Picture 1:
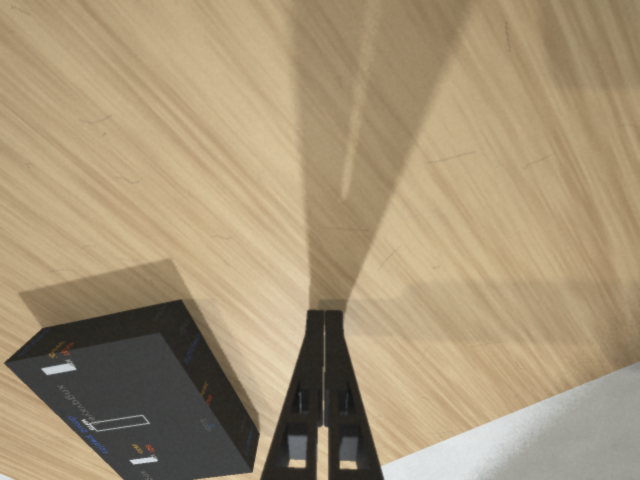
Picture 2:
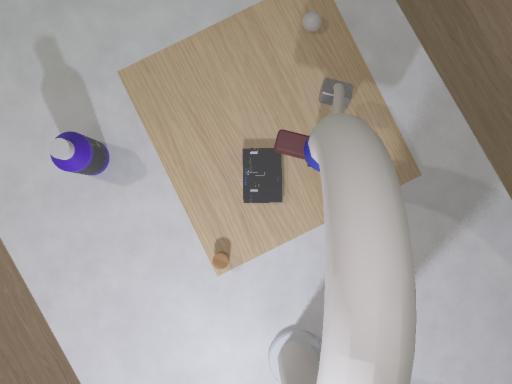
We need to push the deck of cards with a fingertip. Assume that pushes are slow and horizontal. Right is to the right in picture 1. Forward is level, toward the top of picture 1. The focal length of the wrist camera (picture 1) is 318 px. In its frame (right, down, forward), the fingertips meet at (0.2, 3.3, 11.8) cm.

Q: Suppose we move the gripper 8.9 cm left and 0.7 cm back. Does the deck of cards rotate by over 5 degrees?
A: Yes

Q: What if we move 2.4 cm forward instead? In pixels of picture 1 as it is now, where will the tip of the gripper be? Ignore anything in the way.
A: (325, 274)
